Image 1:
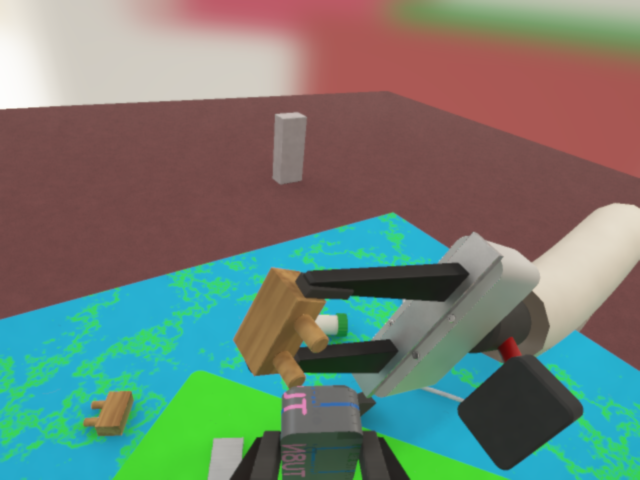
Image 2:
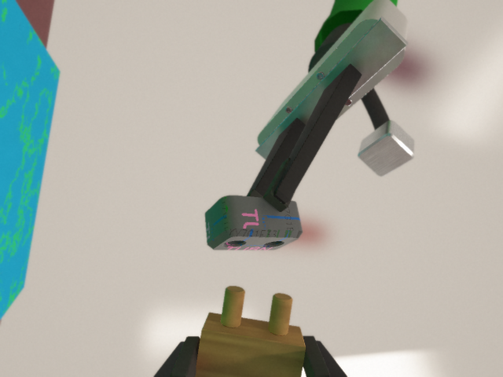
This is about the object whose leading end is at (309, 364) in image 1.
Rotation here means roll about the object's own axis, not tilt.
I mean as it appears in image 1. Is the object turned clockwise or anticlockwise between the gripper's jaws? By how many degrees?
2° clockwise
